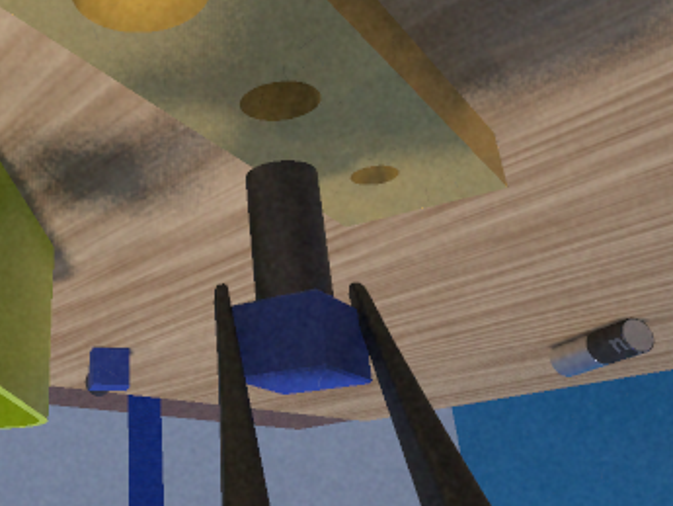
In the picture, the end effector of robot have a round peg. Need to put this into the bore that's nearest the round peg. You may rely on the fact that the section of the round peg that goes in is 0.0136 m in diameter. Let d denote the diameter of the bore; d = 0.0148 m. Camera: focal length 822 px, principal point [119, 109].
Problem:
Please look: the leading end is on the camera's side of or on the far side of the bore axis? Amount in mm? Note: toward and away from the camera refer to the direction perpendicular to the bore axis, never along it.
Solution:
far side, 12.5 mm

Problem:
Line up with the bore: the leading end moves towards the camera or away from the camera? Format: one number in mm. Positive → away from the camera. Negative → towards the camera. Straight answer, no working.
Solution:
-12.5

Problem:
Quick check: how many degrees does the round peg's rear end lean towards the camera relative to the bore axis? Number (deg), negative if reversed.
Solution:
0

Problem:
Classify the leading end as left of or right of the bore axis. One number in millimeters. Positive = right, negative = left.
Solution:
-1.3

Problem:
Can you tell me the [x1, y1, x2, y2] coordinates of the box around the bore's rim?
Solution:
[239, 81, 321, 120]

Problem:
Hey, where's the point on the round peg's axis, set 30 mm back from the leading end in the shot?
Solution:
[298, 333]

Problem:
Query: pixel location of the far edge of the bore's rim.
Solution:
[282, 120]

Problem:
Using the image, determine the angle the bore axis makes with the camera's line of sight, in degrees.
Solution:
61 degrees

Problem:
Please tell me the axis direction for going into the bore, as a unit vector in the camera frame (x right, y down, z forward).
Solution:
[-0.01, -0.88, 0.48]

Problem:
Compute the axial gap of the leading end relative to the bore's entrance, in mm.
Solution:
9.2 mm

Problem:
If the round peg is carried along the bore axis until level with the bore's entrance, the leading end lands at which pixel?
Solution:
[276, 133]
